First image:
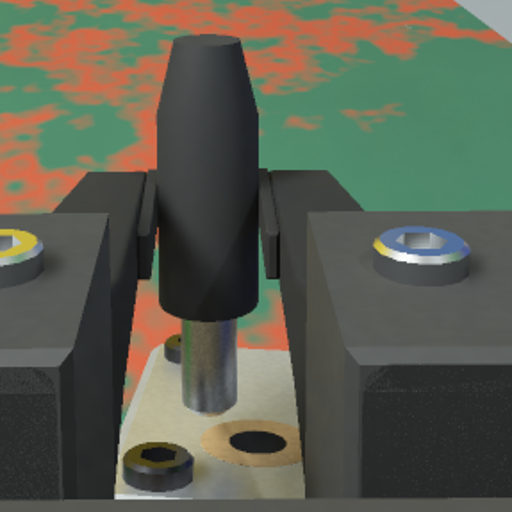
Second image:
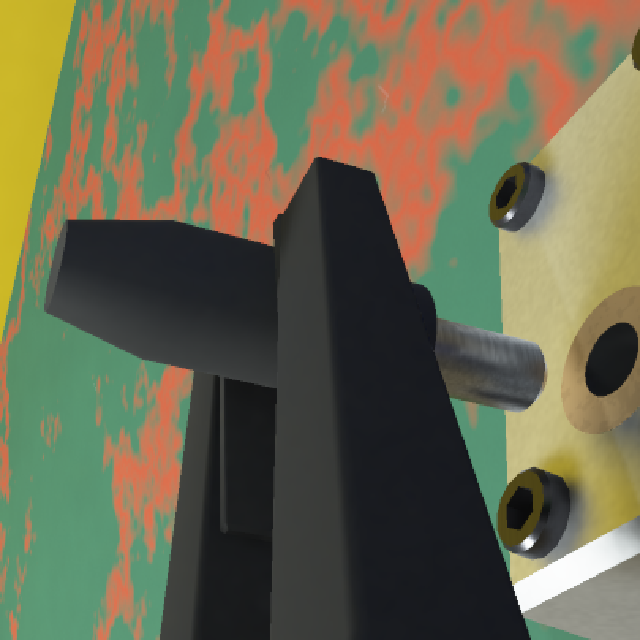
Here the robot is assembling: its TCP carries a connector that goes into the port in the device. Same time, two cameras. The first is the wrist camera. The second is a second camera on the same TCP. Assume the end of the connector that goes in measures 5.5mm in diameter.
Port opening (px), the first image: [257, 442]
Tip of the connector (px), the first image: [209, 406]
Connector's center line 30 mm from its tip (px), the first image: [207, 109]
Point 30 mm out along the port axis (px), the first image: [266, 138]
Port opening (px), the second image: [611, 359]
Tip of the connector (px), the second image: [531, 378]
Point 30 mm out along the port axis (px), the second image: [233, 209]
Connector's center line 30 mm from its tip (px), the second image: [152, 288]
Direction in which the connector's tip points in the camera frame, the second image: [0.94, 0.22, 0.26]
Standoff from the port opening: 3.3 mm
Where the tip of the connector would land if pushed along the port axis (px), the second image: [568, 393]
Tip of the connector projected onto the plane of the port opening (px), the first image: [208, 440]

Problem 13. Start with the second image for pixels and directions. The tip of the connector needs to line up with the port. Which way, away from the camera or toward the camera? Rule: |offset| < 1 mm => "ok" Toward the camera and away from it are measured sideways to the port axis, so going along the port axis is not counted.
Toward

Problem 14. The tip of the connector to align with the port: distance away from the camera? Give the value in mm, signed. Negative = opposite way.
-3.4

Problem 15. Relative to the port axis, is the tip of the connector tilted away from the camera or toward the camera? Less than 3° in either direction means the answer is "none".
Away

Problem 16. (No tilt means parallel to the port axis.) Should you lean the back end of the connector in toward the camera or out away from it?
away

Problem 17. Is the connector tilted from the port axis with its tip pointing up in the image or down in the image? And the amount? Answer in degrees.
Up, 6.6°

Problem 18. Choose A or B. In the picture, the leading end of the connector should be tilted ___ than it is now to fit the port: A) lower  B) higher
A

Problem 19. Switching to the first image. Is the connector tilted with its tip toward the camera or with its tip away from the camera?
It's tilted 7.7° with its tip away from the camera.

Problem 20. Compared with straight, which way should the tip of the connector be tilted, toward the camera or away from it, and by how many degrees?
Toward the camera, 7.7°
